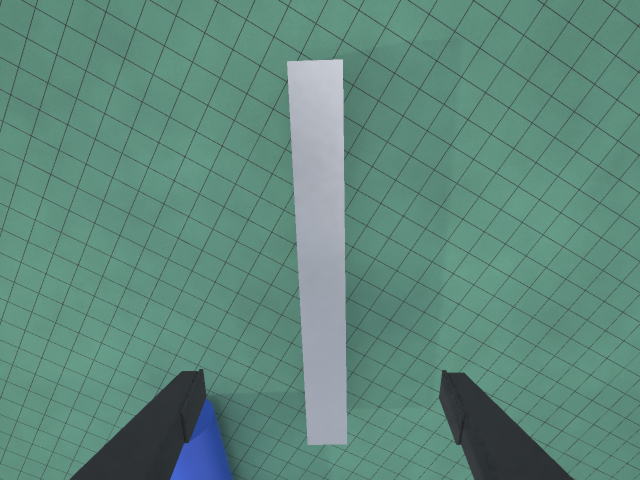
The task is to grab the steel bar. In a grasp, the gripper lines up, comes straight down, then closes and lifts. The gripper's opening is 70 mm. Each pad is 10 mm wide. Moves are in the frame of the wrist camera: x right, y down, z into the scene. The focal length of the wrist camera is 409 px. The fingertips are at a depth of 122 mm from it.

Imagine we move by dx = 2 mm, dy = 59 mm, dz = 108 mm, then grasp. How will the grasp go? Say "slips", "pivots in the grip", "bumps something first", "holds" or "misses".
pivots in the grip
